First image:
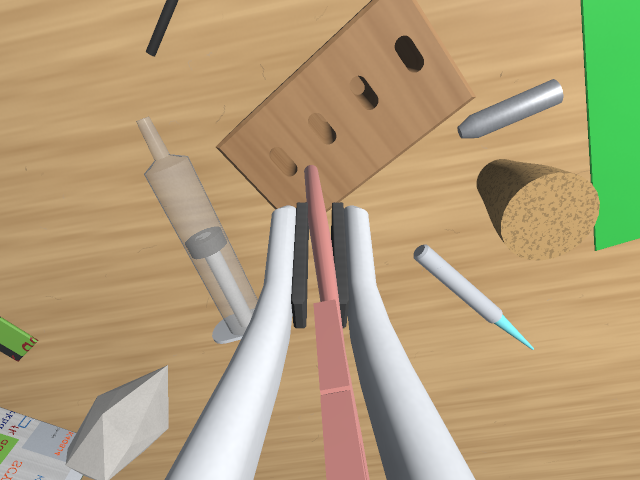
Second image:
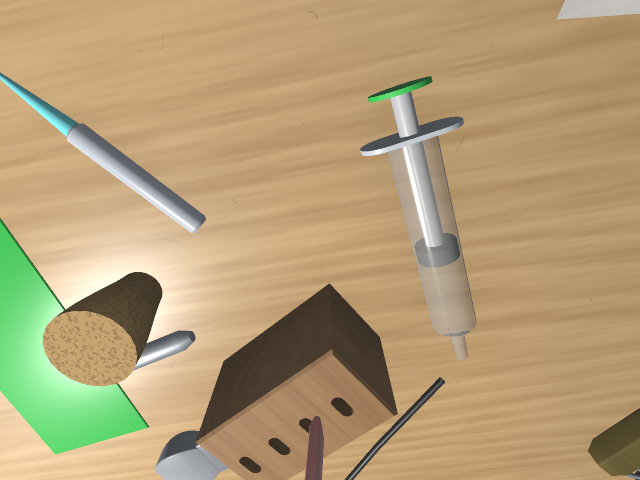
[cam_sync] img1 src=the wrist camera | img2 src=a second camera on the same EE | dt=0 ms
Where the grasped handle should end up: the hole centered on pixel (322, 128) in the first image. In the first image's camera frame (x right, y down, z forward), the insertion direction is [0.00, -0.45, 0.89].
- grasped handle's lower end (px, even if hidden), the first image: (312, 176)
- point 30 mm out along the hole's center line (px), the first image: (323, 158)
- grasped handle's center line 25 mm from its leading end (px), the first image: (317, 211)
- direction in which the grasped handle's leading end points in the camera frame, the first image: [-0.06, -0.43, 0.90]
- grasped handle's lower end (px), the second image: (317, 421)
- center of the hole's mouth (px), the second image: (310, 427)
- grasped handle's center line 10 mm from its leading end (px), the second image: (315, 450)
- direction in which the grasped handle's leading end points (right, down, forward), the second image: [0.06, -0.39, 0.92]
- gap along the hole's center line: 7.7 mm
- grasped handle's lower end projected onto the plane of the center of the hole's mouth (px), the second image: (317, 402)
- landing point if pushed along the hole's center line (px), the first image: (312, 168)
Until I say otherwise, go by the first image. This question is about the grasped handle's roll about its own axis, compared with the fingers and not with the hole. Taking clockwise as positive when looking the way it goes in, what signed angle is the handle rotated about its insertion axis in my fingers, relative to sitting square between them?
-10°
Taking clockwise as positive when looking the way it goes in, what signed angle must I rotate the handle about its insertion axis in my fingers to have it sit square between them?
10°
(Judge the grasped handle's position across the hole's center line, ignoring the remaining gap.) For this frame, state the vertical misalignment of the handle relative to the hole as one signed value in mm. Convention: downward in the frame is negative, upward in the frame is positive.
-10.7 mm
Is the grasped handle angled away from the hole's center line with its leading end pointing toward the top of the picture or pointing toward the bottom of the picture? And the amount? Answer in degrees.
1° down
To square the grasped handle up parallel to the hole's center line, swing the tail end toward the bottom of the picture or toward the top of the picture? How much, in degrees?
1° down
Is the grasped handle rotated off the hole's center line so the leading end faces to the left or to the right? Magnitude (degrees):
3° left
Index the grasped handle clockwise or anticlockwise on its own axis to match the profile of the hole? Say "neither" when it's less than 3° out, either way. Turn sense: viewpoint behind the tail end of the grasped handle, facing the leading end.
anticlockwise
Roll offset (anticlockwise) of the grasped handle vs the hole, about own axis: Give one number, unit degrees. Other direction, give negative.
-30
